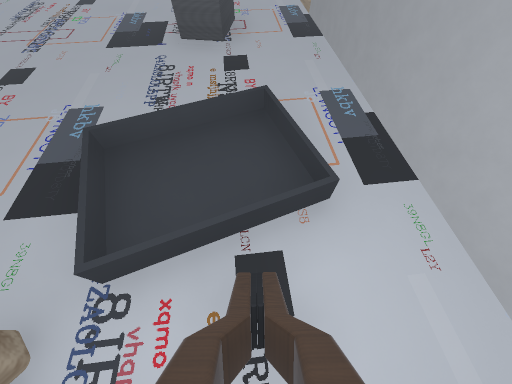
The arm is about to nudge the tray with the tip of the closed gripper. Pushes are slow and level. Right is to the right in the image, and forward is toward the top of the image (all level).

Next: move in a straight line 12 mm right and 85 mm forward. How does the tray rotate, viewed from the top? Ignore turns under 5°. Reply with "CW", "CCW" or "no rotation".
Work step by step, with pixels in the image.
The push goes from [256, 290] to [273, 158].
In the image, it goes mostly up.
The center of mass is at [204, 166]. Projected to the push's height, it's at [202, 161].
The push's line passes right of the center of mass.
Pushing up, right of the center of mass, turns it counterclockwise.
Answer: CCW

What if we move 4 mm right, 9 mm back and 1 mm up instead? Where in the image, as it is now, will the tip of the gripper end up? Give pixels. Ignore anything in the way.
[265, 311]

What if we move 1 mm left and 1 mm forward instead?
[255, 289]
